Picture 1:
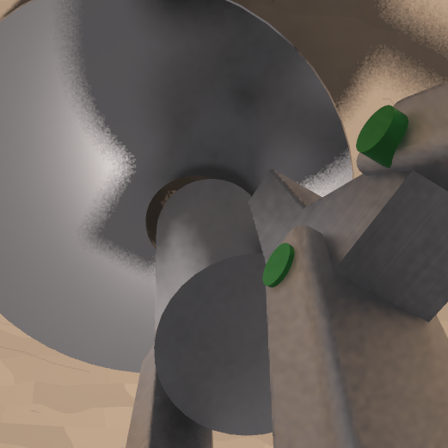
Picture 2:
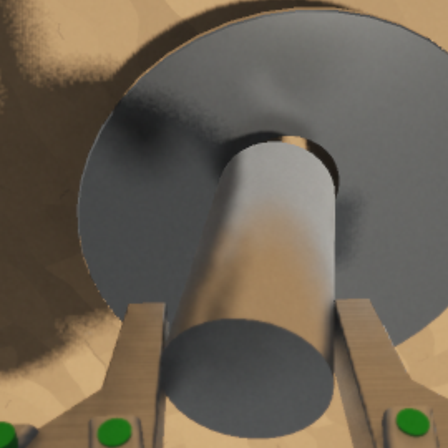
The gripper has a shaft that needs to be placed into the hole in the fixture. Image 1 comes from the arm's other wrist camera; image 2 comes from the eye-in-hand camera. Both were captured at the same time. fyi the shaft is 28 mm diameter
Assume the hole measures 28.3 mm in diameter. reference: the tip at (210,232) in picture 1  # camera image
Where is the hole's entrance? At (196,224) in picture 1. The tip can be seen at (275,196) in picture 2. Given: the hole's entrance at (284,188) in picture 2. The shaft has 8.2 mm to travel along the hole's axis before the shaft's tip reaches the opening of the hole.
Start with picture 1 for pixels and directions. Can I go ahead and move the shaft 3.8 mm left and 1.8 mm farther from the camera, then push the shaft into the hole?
No. Tilt the shaft's rear end 6° left and 11° farther from the camera, pivoting on its tip. Then make that move, and push it straight in.
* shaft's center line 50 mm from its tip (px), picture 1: (243,317)
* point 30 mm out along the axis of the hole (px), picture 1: (191,282)
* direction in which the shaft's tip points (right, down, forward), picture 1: [-0.07, -0.24, 0.97]
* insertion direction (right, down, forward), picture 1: [0.04, -0.41, 0.91]
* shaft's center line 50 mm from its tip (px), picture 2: (252,341)
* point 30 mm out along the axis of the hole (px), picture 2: (303,258)
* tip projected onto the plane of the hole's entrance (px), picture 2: (271,179)
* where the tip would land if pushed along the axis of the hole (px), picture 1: (210,219)
